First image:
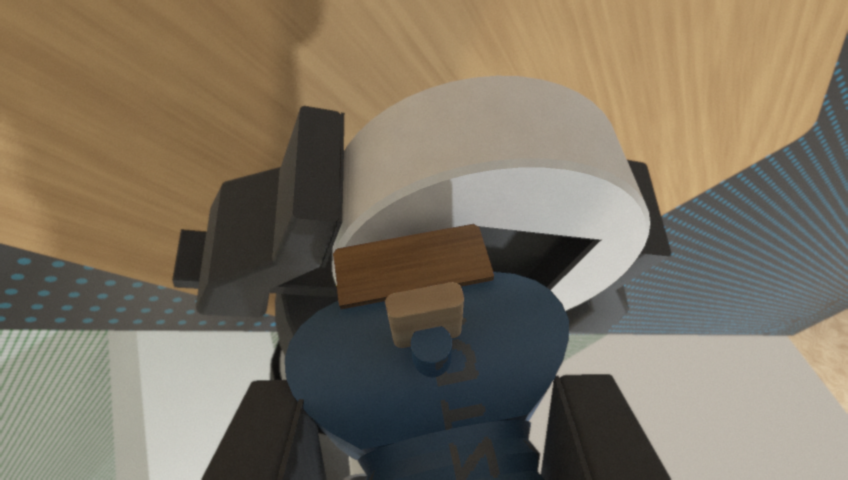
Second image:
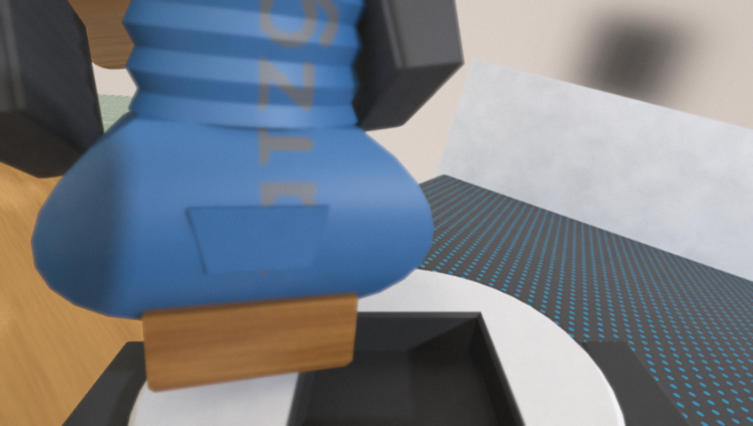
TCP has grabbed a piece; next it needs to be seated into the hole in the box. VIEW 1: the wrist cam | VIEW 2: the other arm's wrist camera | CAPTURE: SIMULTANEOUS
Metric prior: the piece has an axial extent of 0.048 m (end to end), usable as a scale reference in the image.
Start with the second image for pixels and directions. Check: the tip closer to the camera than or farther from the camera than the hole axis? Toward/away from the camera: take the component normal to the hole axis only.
farther

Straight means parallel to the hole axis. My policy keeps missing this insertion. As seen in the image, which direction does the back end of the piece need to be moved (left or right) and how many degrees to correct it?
Left, 6 degrees

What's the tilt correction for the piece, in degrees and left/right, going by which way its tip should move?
6° right

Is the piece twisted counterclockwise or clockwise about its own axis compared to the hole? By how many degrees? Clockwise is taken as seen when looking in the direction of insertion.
19° counterclockwise

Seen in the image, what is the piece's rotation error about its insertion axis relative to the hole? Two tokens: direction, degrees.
anticlockwise 19

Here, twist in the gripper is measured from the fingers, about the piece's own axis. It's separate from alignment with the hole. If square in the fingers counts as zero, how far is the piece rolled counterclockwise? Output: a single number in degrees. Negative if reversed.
+1

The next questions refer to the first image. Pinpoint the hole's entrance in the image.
(505, 271)

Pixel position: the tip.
(409, 269)

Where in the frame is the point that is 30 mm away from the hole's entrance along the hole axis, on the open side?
(539, 431)

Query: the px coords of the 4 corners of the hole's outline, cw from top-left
(468, 227), (596, 241), (532, 305), (423, 298)

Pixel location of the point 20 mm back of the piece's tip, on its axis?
(433, 382)

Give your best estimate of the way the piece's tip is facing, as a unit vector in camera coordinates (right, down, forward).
[-0.19, -0.83, 0.53]

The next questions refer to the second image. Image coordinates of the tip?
(248, 326)

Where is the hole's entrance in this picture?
(401, 366)

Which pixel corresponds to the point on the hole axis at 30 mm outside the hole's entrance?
(406, 139)

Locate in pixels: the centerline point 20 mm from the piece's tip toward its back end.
(250, 186)

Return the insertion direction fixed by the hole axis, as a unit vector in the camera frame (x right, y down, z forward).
[0.00, 0.94, 0.34]

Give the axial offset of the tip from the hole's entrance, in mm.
3.6

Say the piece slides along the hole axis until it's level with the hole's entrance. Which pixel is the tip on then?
(251, 348)

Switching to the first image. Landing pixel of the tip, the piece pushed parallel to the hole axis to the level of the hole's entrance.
(407, 251)

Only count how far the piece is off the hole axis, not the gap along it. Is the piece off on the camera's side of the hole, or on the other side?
the camera's side

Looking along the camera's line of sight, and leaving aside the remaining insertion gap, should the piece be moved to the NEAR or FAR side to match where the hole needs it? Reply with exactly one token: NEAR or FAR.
FAR
